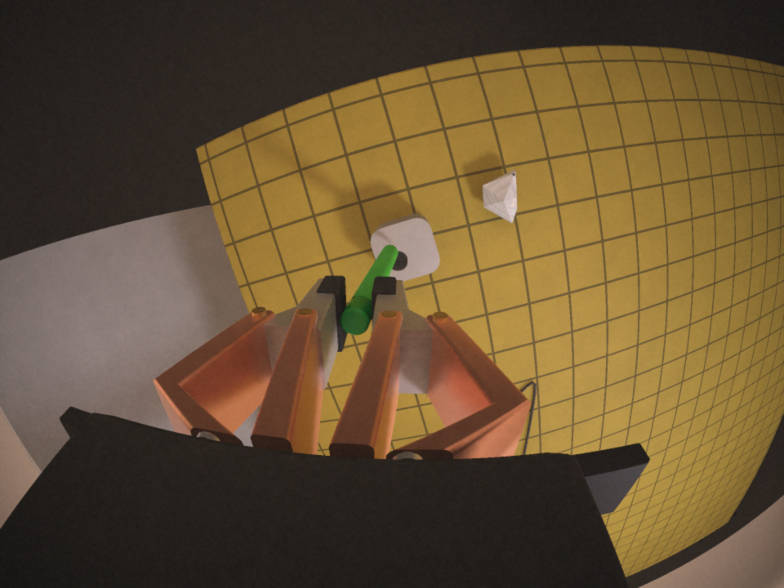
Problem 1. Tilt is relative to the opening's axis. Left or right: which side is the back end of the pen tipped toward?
Left
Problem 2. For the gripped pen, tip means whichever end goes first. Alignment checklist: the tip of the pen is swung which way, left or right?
right
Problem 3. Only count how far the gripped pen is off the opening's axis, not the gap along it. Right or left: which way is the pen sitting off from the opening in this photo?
left
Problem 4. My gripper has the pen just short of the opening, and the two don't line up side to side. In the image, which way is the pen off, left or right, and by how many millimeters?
Left, 3 mm
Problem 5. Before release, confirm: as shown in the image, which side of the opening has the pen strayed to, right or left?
Left
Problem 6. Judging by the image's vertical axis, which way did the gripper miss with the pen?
Up
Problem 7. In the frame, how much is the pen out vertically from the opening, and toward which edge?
13 mm, toward the top edge
